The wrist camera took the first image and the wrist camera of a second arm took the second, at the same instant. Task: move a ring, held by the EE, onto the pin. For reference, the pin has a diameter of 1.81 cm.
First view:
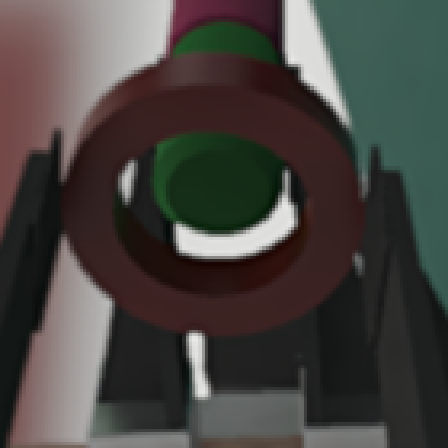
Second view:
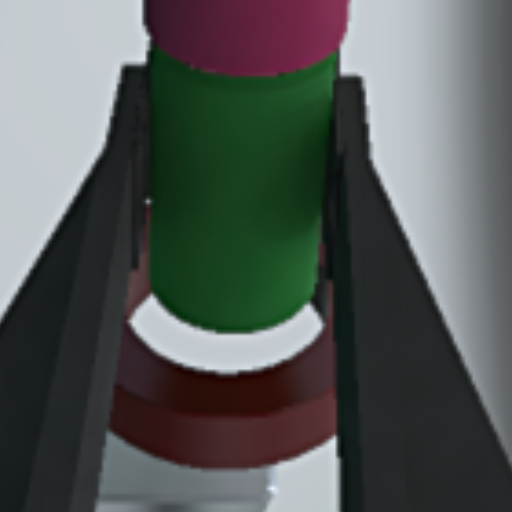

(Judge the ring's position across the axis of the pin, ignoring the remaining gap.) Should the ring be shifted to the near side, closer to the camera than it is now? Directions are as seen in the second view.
Yes

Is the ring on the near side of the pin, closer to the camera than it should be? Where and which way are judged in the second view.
No

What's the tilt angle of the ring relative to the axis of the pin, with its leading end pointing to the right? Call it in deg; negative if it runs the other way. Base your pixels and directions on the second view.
-1

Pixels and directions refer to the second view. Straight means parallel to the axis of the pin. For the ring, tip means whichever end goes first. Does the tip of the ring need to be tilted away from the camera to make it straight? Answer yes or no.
yes

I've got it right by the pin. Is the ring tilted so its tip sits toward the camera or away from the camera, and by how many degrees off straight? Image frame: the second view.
Tip toward the camera, 2°
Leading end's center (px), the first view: (215, 179)
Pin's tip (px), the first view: (218, 193)
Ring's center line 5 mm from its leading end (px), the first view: (213, 202)
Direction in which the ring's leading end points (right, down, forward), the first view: [0.05, -0.47, 0.88]
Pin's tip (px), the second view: (231, 288)
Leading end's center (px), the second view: (227, 291)
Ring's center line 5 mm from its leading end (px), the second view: (226, 322)
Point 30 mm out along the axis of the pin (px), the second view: (221, 478)
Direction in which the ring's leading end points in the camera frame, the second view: [0.04, -0.86, -0.51]
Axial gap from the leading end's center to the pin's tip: 7 mm
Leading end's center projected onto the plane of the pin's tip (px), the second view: (230, 244)
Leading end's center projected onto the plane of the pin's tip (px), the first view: (217, 148)

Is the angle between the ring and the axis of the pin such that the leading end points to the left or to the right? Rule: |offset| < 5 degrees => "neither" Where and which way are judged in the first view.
neither
